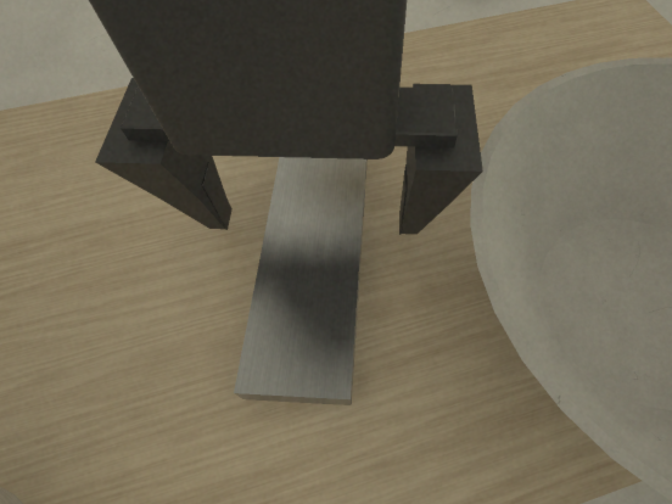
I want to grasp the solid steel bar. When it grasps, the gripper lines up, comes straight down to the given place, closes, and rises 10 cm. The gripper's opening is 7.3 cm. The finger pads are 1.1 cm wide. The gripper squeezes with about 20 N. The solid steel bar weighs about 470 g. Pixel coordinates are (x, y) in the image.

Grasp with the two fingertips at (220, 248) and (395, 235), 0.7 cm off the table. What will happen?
It's held firmly, and lifts cleanly.
